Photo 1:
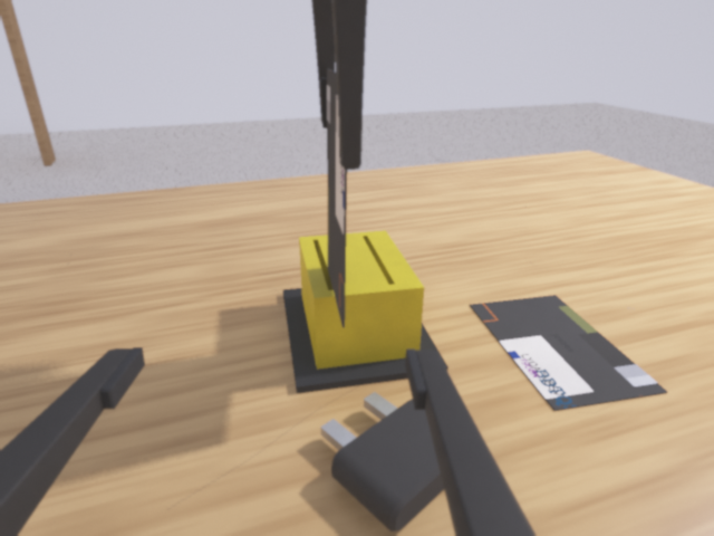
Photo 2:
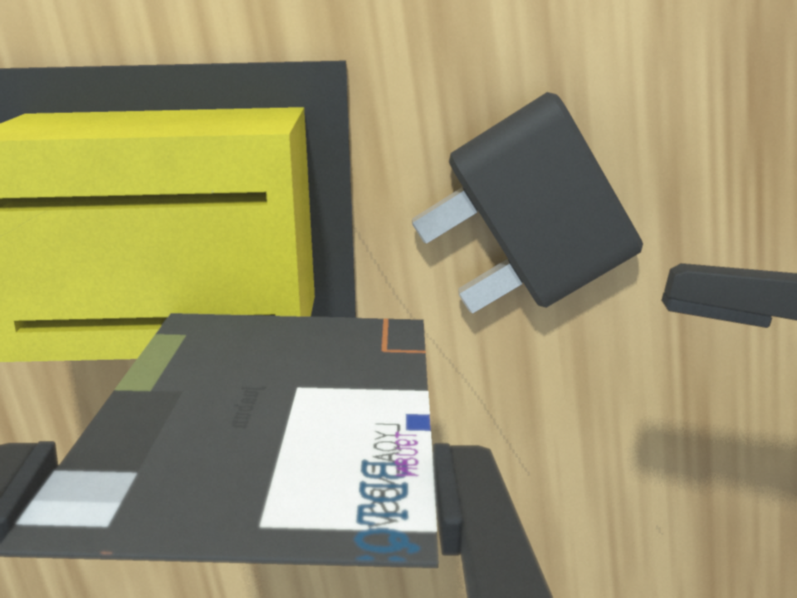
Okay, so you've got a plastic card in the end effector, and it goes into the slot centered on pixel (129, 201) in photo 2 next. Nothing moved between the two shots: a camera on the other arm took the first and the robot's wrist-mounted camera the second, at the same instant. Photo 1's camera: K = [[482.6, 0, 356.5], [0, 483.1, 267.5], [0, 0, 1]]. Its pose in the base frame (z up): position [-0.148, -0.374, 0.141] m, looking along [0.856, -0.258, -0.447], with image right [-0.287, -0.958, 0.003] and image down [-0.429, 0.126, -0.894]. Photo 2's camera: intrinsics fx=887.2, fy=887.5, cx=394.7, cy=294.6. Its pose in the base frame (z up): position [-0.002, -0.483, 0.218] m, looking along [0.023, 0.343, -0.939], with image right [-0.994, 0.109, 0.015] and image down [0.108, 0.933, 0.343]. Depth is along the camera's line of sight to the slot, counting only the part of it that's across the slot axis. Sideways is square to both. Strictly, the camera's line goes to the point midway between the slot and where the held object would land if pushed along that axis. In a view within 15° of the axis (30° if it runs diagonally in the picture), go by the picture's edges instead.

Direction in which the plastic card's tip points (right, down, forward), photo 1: [-0.02, 0.91, 0.42]
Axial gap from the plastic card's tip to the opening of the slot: 0.8 mm
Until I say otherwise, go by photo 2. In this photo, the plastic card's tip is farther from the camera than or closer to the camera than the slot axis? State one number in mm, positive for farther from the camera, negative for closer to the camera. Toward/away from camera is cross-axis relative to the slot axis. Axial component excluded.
4.3
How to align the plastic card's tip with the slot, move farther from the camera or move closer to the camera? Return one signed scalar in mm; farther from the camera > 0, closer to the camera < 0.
-4.3
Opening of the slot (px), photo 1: (377, 257)
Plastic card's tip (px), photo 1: (335, 293)
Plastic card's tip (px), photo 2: (297, 317)
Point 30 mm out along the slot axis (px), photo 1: (378, 198)
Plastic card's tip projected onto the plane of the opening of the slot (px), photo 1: (335, 295)
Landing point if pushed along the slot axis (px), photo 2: (297, 316)
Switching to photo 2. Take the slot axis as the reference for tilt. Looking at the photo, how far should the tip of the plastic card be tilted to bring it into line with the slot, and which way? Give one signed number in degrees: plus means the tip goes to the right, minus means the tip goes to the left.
-2°
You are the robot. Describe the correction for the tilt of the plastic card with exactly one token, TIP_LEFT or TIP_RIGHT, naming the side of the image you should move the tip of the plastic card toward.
TIP_LEFT
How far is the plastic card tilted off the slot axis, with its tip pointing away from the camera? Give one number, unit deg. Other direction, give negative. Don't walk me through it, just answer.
1
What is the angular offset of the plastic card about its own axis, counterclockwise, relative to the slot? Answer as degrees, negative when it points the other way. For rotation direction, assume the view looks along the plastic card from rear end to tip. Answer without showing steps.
-3
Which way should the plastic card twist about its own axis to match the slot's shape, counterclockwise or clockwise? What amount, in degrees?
Counterclockwise, 3°
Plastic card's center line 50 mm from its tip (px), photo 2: (261, 425)
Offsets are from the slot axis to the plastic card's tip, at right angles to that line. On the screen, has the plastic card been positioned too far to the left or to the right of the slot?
It has been positioned too far to the right.
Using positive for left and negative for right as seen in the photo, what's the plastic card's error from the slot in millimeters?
-41.6 mm
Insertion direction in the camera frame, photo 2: [-0.02, -0.34, 0.94]
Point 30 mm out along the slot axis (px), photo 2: (83, 244)
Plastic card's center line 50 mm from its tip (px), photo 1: (335, 175)
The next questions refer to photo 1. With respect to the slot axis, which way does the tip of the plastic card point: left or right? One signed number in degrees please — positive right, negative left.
-1
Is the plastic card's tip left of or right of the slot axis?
Left
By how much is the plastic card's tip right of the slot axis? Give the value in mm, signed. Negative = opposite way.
-18.8
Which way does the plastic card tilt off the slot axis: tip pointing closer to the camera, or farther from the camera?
Closer
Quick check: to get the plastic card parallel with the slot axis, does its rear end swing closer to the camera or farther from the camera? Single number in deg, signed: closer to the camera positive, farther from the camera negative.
2
